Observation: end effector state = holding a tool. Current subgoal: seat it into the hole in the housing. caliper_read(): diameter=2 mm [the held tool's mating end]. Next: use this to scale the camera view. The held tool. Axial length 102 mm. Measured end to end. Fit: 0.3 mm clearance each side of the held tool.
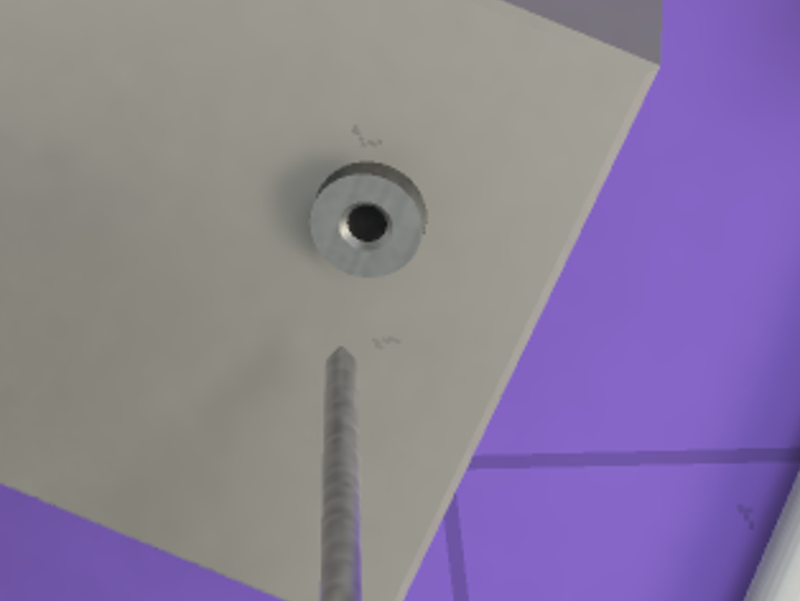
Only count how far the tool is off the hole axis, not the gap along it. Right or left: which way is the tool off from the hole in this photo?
It's off to the right.
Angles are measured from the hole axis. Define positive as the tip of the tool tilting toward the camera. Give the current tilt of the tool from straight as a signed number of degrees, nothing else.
-8
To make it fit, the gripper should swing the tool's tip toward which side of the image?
Right
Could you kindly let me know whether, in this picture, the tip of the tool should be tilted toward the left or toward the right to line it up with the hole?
The tip should be tilted toward the right.
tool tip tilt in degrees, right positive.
-7
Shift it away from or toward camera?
Toward
